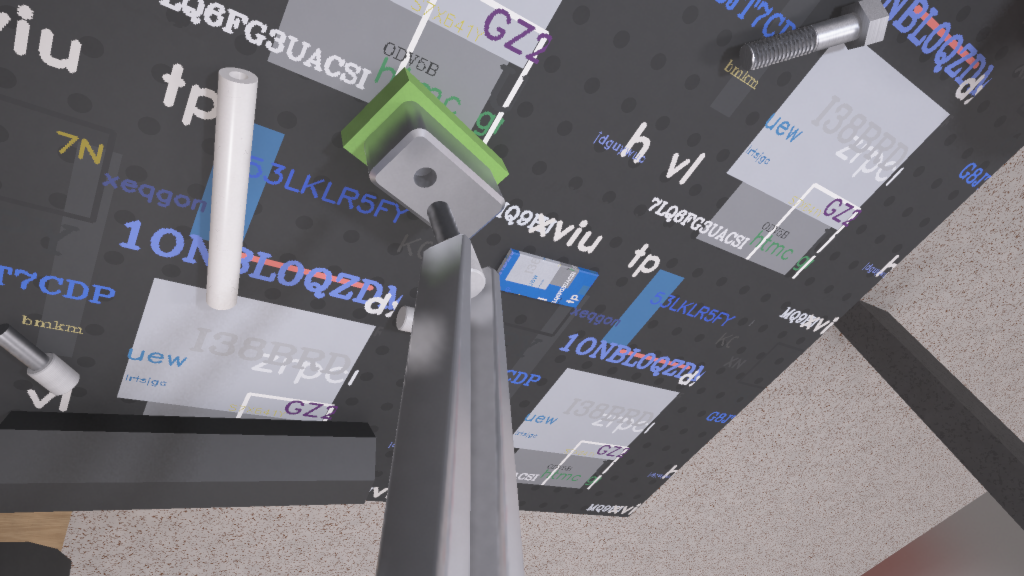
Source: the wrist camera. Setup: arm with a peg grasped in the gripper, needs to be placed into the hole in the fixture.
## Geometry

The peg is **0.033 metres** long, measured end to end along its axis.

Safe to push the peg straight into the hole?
Not yet. Move the peg 1 mm left. Then push it straight in.
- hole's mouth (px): [425, 177]
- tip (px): [438, 210]
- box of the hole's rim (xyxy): [413, 167, 436, 187]
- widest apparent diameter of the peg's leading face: 24 px
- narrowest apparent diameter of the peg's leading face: 19 px
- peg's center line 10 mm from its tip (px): [445, 231]
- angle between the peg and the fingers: 15 degrees
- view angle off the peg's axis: 37 degrees
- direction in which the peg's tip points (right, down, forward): [-0.29, -0.66, 0.69]
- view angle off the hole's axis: 32 degrees
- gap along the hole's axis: 20 mm
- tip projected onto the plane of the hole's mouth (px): [427, 175]
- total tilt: 2 degrees
